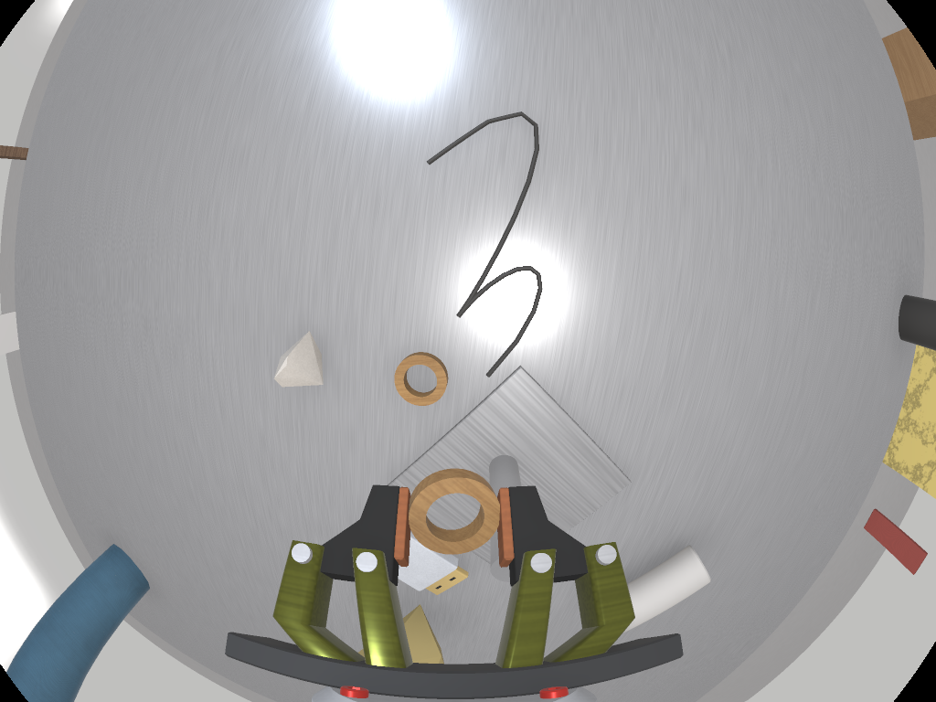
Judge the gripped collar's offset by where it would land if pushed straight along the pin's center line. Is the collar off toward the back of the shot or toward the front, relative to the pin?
Toward the front

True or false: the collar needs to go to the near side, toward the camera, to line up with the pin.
False

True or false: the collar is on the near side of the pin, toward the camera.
True

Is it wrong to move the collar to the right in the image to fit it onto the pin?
No

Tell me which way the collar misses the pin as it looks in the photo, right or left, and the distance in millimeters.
Left, 16.2 millimeters

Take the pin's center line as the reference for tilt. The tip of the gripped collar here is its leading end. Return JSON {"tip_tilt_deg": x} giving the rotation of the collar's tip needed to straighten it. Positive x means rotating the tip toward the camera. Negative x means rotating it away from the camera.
{"tip_tilt_deg": 9}

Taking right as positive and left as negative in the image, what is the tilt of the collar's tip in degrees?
-11°

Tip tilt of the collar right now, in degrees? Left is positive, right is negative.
+11°

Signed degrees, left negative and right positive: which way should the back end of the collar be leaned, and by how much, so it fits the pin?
-11°
